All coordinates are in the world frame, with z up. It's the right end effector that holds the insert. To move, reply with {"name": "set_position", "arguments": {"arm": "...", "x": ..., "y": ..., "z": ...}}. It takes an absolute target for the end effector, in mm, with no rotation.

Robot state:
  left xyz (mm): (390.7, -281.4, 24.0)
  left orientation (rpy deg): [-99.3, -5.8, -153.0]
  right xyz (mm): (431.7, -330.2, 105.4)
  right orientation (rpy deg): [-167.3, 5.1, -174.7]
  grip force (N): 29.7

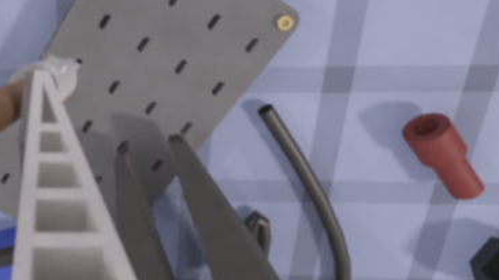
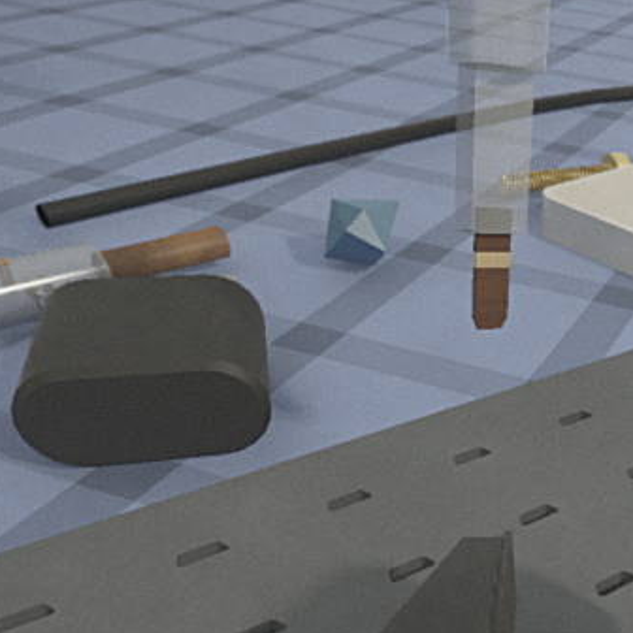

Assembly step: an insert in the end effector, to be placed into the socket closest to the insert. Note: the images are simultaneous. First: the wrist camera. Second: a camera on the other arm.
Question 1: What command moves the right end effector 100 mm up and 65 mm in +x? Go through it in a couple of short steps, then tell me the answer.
Now at (431.7, -330.2, 105.4)
Move by (65.0, 0.0, 100.0)
x: 431.7 + 65.0 = 496.7
y: -330.2 + 0.0 = -330.2
z: 105.4 + 100.0 = 205.4
Answer: {"name": "set_position", "arguments": {"arm": "right", "x": 496.7, "y": -330.2, "z": 205.4}}
